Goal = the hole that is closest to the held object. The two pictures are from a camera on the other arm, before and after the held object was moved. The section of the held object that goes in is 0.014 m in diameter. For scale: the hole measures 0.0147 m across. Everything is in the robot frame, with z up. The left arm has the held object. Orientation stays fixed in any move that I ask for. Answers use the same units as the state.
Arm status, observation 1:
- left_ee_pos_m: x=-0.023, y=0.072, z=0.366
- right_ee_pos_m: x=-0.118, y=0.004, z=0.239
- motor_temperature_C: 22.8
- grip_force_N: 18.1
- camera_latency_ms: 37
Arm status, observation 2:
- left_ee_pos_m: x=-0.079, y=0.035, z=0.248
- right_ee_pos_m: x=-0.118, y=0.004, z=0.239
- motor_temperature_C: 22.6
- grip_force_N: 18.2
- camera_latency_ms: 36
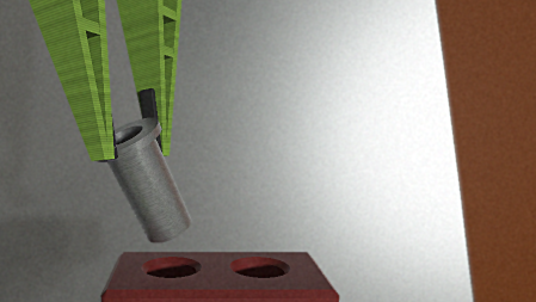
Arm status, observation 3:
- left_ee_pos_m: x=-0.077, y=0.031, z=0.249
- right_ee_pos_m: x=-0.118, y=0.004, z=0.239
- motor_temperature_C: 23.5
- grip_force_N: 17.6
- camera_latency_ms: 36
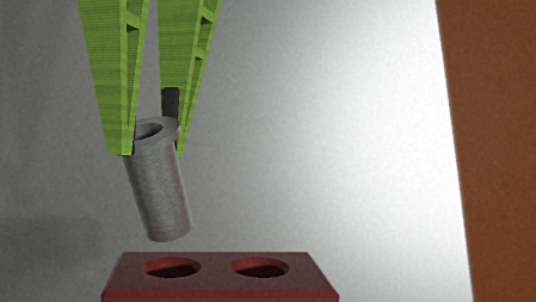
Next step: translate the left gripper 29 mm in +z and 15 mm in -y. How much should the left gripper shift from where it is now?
x=0.000, y=-0.015, z=0.029

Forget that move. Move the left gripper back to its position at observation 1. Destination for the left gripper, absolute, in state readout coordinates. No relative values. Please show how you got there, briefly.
Now at x=-0.077, y=0.031, z=0.249
Move by x=0.054, y=0.041, z=0.117
x: -0.077 + 0.054 = -0.023
y: 0.031 + 0.041 = 0.072
z: 0.249 + 0.117 = 0.366
Answer: x=-0.023, y=0.072, z=0.366
